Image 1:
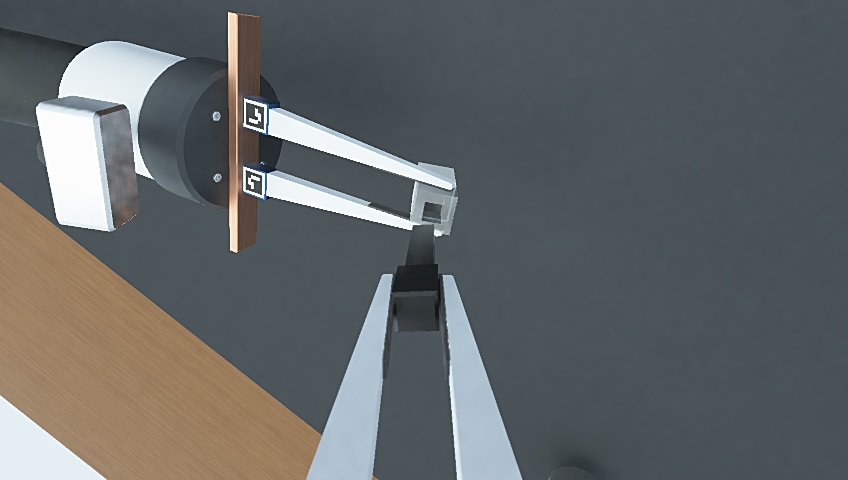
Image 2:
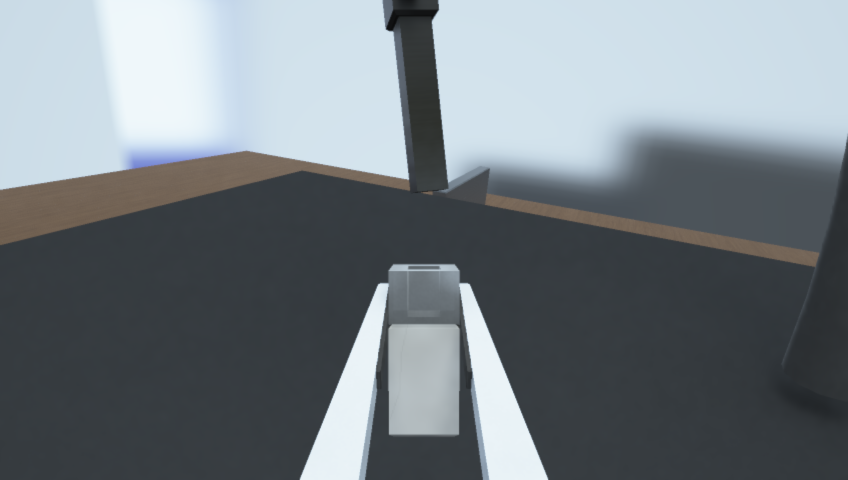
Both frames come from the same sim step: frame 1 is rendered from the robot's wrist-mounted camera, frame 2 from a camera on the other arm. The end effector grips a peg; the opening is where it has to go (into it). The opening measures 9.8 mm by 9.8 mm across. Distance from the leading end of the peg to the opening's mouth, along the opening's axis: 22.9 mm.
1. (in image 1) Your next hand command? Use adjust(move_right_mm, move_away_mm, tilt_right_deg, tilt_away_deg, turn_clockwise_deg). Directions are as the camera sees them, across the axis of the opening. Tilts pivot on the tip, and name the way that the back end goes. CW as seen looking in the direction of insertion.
adjust(4.0, -0.8, 1, 6, 14)

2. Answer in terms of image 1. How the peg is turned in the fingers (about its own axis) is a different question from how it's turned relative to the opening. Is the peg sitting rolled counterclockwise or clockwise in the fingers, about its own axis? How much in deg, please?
counterclockwise, 4 degrees
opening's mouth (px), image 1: (433, 213)
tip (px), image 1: (424, 234)
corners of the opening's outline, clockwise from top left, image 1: (424, 201), (445, 205), (441, 224), (421, 220)
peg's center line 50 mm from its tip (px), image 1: (418, 284)
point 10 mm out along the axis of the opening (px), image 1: (433, 221)
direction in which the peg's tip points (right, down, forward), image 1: [0.03, -0.33, 0.94]
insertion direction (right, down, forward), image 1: [0.01, -0.44, 0.90]
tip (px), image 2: (429, 191)
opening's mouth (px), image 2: (423, 267)
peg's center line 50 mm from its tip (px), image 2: (410, 15)
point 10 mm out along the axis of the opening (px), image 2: (423, 234)
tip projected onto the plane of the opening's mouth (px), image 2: (429, 268)
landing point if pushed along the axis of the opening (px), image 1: (424, 214)

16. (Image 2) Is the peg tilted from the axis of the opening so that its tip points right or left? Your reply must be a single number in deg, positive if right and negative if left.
6

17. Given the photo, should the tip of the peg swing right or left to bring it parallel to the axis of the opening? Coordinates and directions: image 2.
left
